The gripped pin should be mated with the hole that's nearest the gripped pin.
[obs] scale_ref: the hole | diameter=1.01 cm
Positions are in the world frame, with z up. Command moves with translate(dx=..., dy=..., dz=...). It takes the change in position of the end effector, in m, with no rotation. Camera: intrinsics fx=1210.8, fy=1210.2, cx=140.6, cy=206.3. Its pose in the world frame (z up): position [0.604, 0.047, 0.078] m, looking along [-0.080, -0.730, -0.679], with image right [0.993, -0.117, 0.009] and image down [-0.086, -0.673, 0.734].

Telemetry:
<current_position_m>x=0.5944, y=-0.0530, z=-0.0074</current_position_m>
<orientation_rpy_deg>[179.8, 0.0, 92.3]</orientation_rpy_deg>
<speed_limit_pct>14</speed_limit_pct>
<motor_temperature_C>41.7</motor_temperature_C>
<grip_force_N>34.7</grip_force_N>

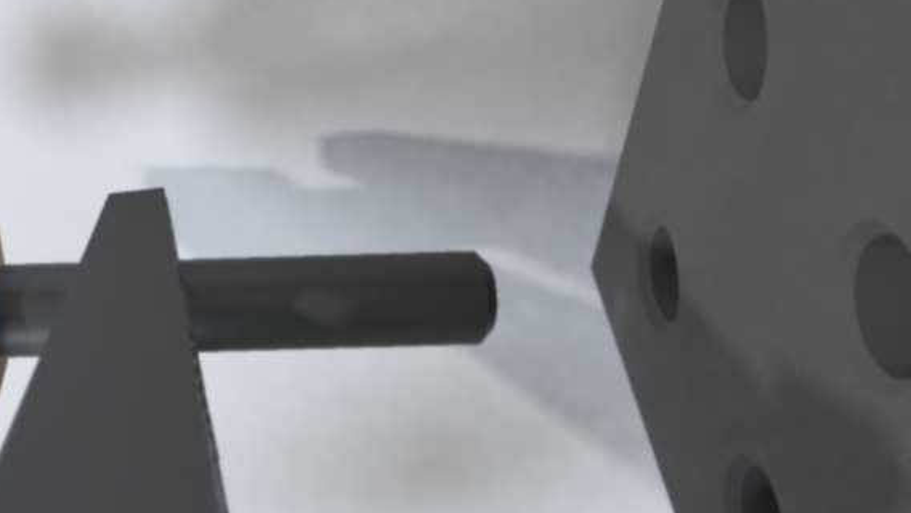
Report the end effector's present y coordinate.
-0.0530
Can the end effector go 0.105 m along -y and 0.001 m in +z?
translate(dx=0.0000, dy=-0.1050, dz=0.0010)
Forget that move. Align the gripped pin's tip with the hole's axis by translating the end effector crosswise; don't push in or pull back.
translate(dx=0.0000, dy=0.0005, dz=-0.0011)
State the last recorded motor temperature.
41.7 C
